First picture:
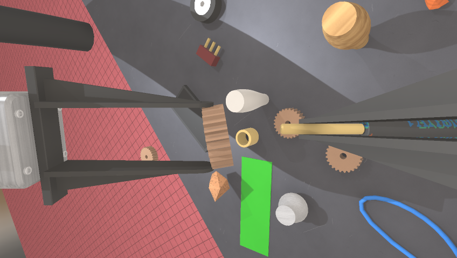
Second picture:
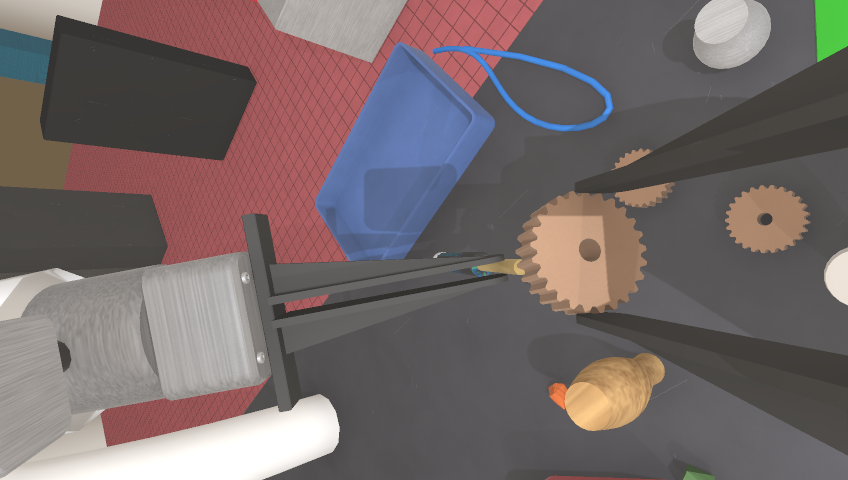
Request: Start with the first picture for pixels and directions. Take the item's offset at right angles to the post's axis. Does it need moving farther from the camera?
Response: No.

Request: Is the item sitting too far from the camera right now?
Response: Yes

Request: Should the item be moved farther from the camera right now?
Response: No

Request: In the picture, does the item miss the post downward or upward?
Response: It misses downward in the picture.

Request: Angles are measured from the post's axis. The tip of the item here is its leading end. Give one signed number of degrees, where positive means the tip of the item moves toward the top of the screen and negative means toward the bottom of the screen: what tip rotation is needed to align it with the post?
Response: -10
